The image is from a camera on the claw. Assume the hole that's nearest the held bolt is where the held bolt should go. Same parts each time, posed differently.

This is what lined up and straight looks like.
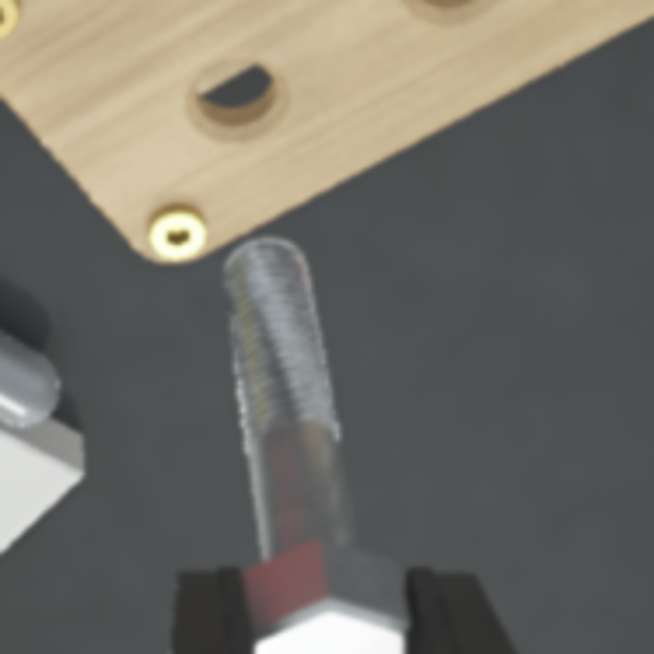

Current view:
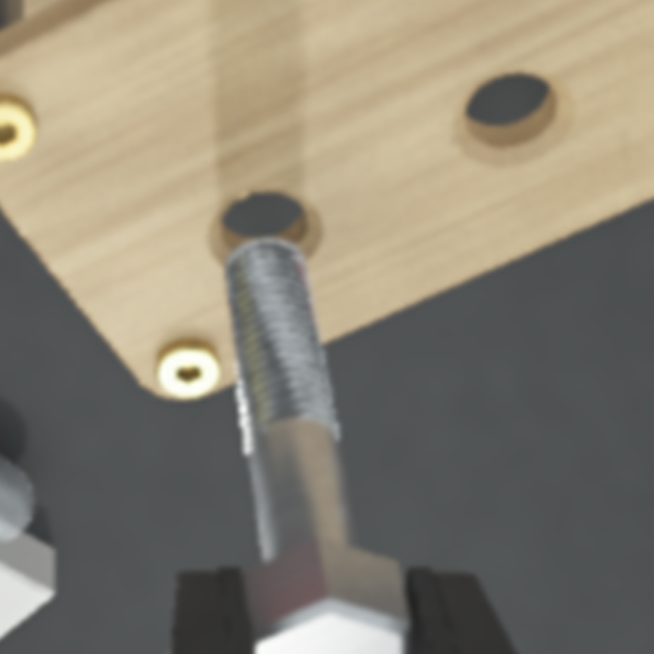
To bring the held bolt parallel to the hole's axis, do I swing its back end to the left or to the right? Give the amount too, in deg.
0 deg
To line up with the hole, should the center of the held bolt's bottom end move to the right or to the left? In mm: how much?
Right, 0.6 mm
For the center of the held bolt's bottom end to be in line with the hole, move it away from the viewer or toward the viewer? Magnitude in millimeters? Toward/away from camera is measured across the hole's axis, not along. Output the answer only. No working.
Toward, 2.1 mm

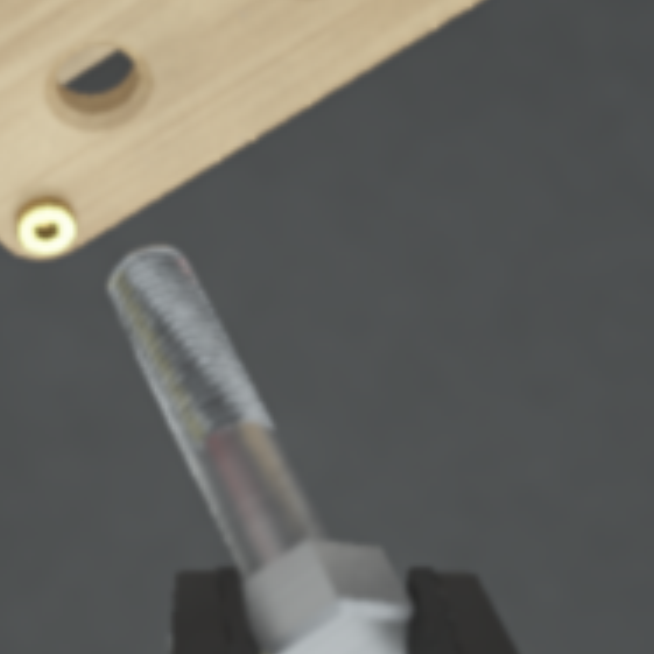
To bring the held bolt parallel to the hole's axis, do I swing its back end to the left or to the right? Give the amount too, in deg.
Left, 10 deg
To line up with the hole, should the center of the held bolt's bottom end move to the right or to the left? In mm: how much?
Left, 0.9 mm
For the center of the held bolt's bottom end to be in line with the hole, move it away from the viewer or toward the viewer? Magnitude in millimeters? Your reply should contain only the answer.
Toward, 5.8 mm

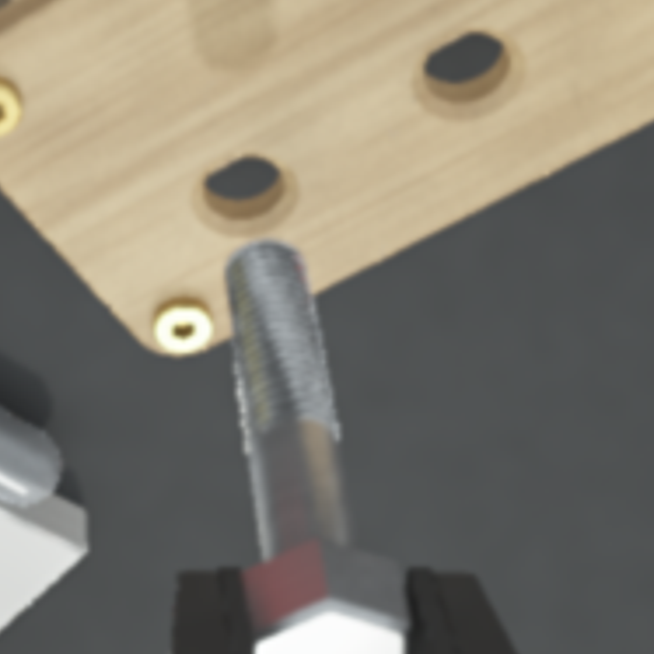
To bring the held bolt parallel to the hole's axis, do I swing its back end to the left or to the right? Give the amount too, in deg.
0 deg
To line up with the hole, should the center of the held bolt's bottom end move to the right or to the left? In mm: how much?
Left, 0.8 mm
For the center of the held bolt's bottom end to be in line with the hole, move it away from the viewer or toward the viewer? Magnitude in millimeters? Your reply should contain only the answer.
Away, 3.7 mm

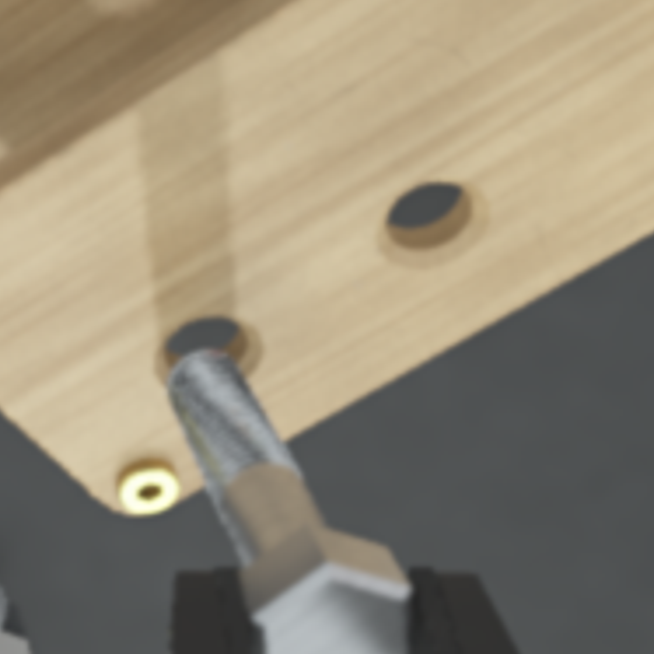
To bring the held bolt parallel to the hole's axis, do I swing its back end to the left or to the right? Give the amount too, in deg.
Left, 5 deg
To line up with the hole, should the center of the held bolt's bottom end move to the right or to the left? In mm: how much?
Right, 1.1 mm
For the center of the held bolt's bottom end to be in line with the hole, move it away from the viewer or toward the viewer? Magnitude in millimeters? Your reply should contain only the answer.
Toward, 1.7 mm

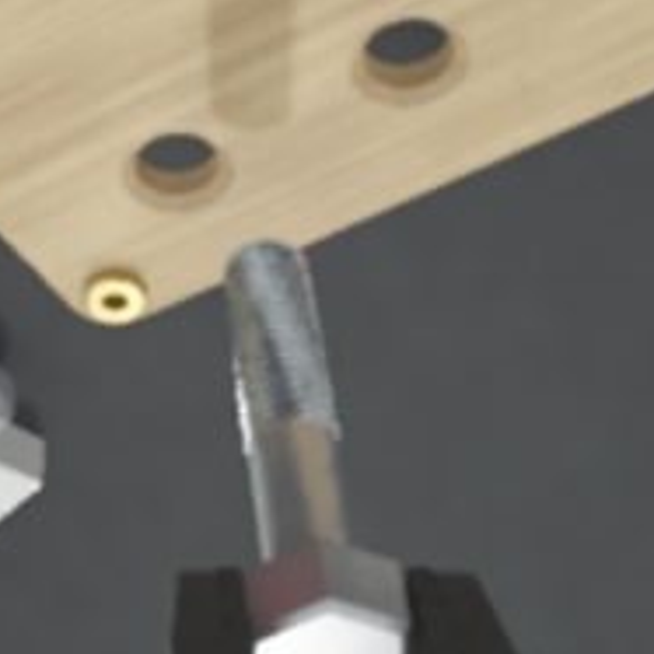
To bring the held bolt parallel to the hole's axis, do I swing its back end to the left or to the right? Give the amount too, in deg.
Left, 3 deg
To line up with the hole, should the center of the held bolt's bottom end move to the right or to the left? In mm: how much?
Left, 7.9 mm
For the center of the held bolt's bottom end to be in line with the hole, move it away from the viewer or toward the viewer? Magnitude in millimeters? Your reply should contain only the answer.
Toward, 2.3 mm
